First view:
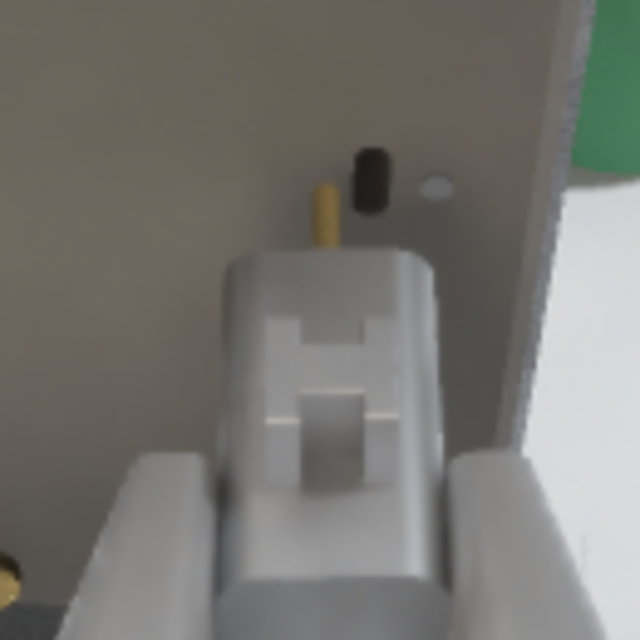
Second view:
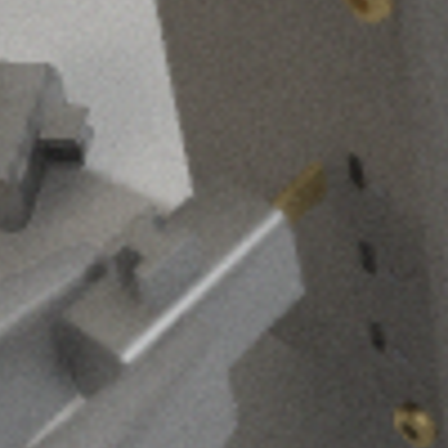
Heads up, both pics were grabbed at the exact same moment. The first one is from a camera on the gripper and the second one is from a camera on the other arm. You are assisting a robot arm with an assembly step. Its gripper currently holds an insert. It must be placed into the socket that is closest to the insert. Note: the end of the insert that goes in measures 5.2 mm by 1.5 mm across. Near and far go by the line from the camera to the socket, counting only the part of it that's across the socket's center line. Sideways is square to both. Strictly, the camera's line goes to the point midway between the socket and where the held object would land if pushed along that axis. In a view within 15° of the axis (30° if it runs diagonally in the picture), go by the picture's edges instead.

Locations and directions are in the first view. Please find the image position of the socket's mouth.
[371, 181]
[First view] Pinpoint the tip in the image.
[326, 212]
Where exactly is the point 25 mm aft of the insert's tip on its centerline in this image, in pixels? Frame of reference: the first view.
[332, 559]
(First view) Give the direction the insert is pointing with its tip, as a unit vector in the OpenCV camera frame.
[-0.03, -0.76, 0.65]
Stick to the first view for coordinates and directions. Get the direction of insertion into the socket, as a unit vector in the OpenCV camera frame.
[-0.02, -0.76, 0.65]
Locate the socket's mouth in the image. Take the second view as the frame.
[356, 172]
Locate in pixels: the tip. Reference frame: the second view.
[321, 176]
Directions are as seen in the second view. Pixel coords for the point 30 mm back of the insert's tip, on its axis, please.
[111, 372]
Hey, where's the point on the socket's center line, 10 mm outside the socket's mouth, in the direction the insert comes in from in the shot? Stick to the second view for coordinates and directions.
[290, 233]
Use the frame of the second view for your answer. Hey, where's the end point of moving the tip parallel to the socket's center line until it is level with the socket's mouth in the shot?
[338, 160]
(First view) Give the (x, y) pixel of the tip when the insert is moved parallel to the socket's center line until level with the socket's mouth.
[326, 179]
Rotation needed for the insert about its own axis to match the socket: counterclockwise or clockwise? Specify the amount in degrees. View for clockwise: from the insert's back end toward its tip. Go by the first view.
Clockwise, 2.5 degrees
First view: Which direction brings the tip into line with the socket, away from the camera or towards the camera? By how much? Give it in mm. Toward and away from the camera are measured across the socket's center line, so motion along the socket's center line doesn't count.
Away, 0.2 mm
